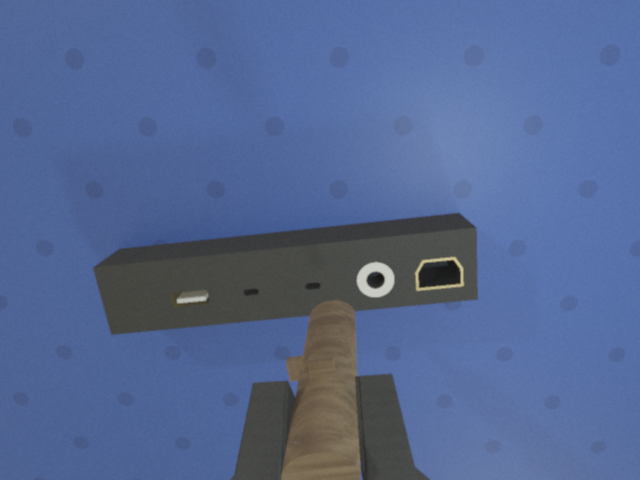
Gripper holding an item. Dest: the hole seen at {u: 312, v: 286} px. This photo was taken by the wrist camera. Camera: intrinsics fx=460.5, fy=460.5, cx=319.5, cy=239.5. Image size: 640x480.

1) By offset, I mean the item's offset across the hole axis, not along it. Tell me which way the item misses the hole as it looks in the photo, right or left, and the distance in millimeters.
Right, 6.8 millimeters
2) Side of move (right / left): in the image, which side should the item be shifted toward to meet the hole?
Left
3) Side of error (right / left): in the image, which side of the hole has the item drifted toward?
Right
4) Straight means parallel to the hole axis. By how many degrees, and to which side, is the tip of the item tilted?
2.3° to the right
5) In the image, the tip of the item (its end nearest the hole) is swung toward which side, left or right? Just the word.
right
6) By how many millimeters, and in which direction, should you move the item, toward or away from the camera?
2.8 mm toward the camera
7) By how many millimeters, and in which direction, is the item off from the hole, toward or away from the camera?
2.8 mm away from the camera
